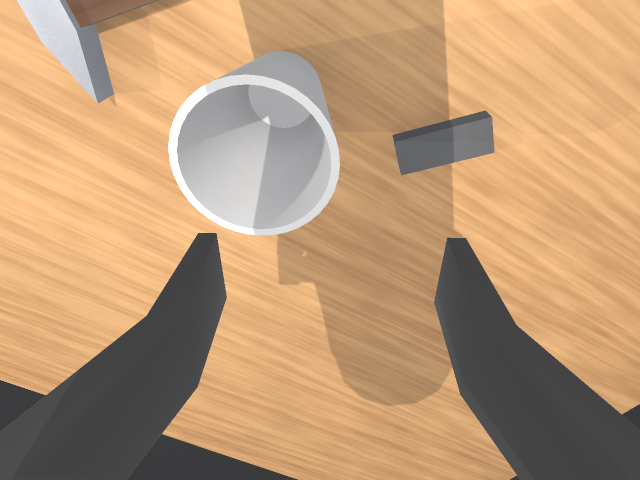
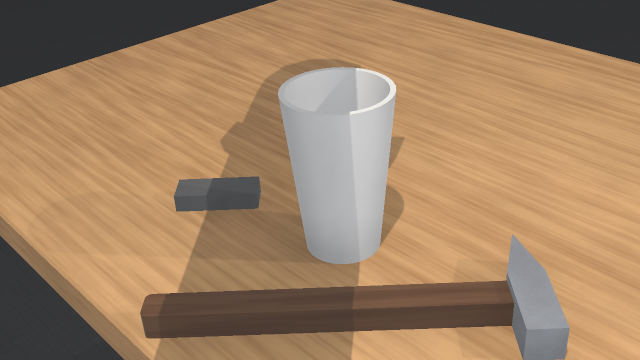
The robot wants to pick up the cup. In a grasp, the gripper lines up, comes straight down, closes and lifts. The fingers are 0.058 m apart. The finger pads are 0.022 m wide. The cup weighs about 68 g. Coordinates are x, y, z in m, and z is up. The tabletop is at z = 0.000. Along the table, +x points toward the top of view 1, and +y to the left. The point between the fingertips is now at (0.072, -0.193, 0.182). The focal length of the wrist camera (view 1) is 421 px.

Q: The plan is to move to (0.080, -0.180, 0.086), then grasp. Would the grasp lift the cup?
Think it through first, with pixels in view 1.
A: Open fingertips: (238, 122) and (368, 123)
Their height above the table: 0.086 m
Way in: clear.
The fingers overlap it by 0.024 m from their tips.
Width at the pads: 0.012 m
Once gripped, the pads press on it head-on.
Weight: about 68 g
Center of mass: (272, 120), 0.031 m horizontally from the middle of where it's gripped
The pads can hold that.
Answer: Yes

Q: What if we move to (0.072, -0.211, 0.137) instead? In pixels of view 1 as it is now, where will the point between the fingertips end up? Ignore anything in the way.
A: (381, 193)

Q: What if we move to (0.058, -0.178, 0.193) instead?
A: (271, 334)

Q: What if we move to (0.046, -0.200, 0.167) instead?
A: (349, 303)

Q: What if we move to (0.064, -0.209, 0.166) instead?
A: (381, 257)

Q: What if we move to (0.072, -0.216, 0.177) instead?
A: (414, 261)

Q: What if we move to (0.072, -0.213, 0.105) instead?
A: (380, 157)

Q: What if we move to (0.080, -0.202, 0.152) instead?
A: (360, 188)

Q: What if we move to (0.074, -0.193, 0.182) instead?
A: (330, 262)
